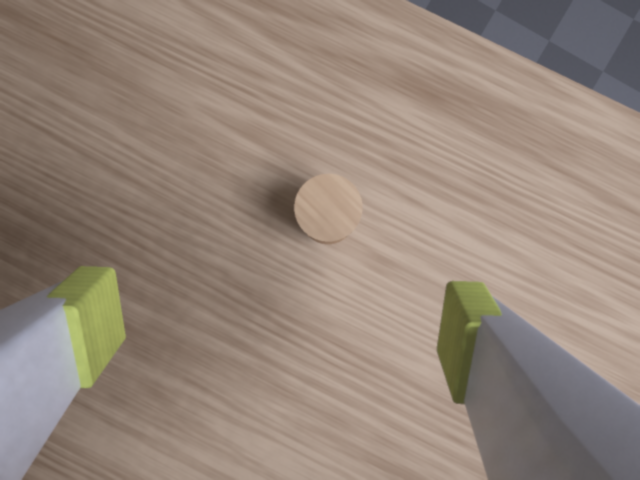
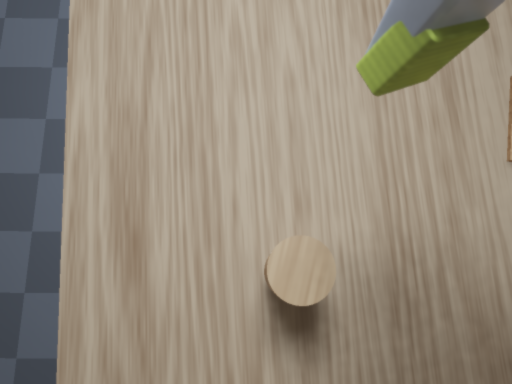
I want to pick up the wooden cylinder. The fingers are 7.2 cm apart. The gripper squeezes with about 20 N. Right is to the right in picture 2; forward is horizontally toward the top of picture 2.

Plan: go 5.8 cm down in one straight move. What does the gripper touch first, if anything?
Nothing
